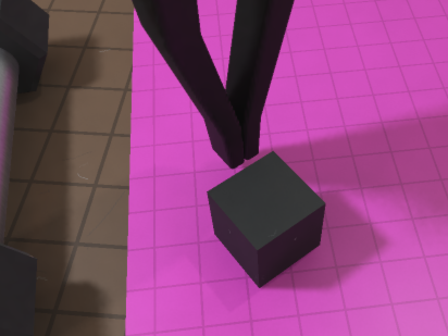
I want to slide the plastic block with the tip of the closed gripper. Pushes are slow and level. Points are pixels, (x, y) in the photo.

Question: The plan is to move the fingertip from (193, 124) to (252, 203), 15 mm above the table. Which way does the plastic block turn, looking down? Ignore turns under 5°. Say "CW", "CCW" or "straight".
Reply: straight

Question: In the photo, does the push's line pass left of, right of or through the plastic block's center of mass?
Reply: Through it
